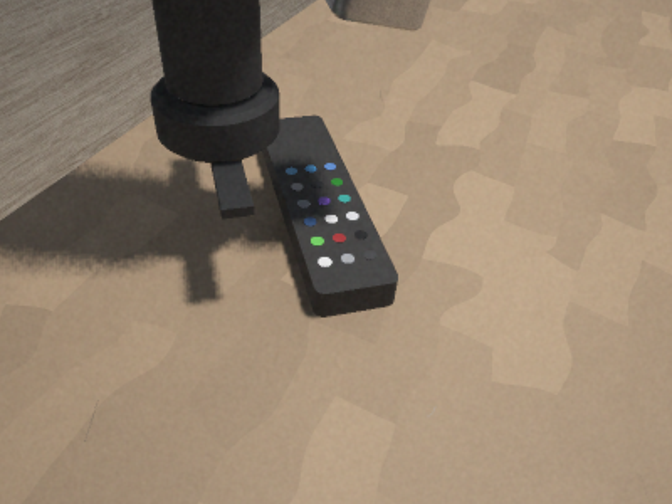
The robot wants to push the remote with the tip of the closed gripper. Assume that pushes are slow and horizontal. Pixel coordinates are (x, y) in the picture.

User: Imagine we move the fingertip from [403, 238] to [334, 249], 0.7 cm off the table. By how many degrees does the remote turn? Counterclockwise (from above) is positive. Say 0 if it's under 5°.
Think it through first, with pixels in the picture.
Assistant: In the picture, it goes mostly left.
The center of mass is at [318, 200].
The push's line passes below the center of mass.
Pushing left, below the center of mass, turns it clockwise.
Answer: -17
